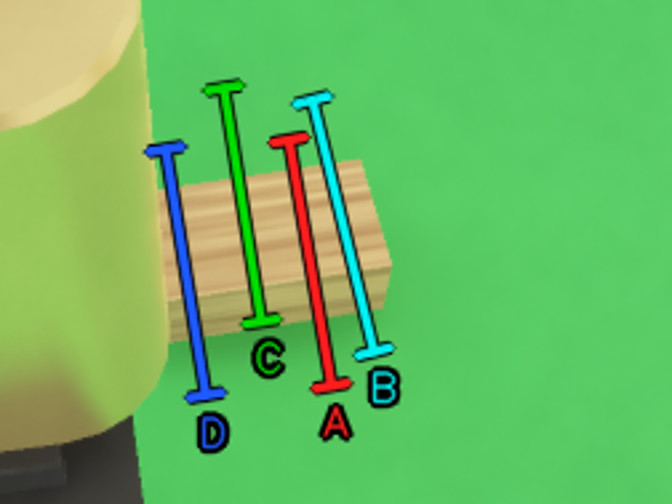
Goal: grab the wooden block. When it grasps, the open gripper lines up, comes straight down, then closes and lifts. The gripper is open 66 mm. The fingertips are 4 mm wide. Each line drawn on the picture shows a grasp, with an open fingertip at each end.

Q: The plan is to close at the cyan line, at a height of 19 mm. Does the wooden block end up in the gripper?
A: No
